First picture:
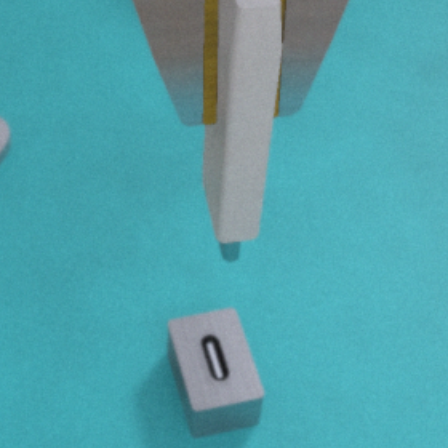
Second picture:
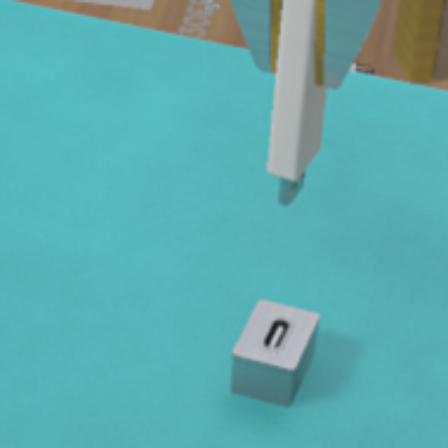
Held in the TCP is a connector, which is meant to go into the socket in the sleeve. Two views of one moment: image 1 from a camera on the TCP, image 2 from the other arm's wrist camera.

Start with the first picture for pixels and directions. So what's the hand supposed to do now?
Roll the connector 5 degrees counterclockwise, as seen from its back end. Then guide it straight in.
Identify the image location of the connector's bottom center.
(226, 239)
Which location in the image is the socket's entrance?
(214, 357)
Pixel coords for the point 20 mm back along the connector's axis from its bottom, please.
(235, 143)
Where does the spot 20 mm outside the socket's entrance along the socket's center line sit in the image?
(221, 287)
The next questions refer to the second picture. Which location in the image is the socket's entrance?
(276, 333)
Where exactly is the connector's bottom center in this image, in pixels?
(290, 194)
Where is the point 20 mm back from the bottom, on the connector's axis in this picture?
(300, 97)
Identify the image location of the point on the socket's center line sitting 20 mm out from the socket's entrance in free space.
(285, 247)
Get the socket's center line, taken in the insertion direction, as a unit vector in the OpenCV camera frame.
[0.00, 0.81, 0.59]
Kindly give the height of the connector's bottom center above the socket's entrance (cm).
3.2 cm
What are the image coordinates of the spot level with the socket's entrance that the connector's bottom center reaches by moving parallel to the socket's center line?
(276, 333)
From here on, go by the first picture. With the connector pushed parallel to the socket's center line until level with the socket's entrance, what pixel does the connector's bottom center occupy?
(215, 357)
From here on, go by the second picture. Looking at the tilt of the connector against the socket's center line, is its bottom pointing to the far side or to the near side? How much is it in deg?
0 degrees
